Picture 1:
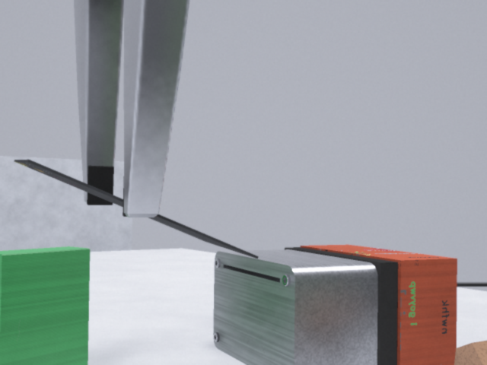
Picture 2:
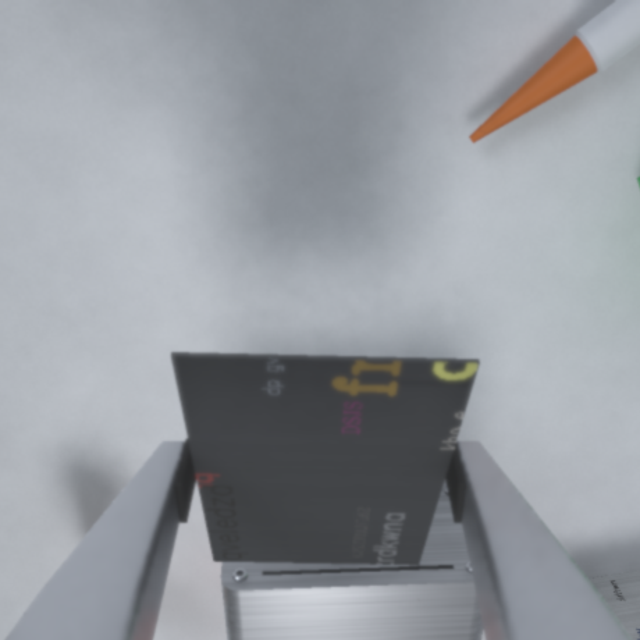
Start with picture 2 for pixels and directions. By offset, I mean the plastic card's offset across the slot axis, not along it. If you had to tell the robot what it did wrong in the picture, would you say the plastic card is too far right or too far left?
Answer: I'd say it's too far left.
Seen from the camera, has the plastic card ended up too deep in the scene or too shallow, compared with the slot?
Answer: Too shallow
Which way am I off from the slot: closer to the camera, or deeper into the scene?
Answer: Closer to the camera.
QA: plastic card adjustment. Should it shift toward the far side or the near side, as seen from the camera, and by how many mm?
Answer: Far side, 12 mm
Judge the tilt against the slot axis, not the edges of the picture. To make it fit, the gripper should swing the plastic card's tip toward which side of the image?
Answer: Right
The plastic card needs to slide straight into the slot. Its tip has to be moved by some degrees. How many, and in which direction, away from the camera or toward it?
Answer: 22 degrees, toward the camera.
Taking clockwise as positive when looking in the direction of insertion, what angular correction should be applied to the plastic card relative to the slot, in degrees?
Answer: -3°
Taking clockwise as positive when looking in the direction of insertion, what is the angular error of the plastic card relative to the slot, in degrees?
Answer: 3°
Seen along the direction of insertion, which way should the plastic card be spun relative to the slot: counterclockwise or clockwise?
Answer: It should be spun counterclockwise.
